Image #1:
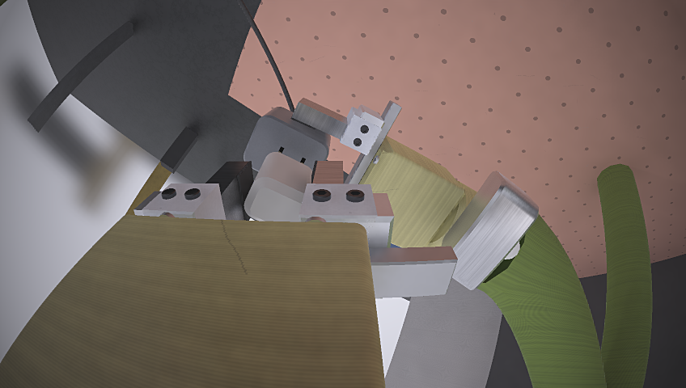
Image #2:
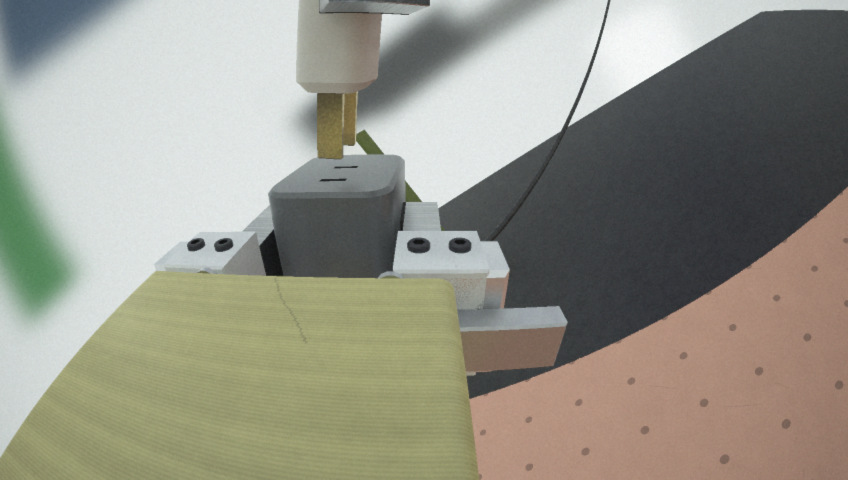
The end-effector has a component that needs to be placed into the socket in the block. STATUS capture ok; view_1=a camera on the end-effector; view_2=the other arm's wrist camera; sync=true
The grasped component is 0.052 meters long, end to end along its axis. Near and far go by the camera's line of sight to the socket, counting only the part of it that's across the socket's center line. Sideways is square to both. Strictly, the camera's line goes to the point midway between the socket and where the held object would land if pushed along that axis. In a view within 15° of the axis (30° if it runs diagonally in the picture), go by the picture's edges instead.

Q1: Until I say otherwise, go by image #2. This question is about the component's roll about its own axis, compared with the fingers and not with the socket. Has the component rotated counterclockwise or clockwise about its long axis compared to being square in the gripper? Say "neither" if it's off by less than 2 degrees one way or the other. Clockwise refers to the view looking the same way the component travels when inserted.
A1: clockwise

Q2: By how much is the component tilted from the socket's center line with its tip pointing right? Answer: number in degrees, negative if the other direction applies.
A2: -4

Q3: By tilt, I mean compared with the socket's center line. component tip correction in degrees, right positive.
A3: 4

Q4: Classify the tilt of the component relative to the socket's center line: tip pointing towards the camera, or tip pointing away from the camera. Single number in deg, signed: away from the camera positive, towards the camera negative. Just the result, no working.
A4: +6

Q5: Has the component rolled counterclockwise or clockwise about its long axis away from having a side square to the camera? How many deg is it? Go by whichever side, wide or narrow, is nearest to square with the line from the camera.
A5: 17 degrees clockwise
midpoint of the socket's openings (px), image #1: [290, 158]
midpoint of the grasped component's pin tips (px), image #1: [288, 162]
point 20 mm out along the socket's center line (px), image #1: [283, 172]
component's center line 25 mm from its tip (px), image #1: [284, 180]
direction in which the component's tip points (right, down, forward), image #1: [-0.11, -0.41, 0.90]
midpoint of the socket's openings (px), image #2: [339, 173]
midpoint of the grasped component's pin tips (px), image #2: [337, 151]
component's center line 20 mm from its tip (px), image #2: [339, 75]
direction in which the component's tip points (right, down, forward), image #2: [-0.09, 0.85, 0.51]
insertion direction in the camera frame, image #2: [0.00, 0.90, 0.45]
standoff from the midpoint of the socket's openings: 6 mm
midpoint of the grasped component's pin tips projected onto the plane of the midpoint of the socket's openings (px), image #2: [339, 173]
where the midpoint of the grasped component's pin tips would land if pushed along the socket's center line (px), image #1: [290, 158]

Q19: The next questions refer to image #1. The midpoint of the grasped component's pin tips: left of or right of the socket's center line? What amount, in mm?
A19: 0 mm

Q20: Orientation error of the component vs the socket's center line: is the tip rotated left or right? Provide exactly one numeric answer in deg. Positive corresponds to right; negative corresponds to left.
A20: -4
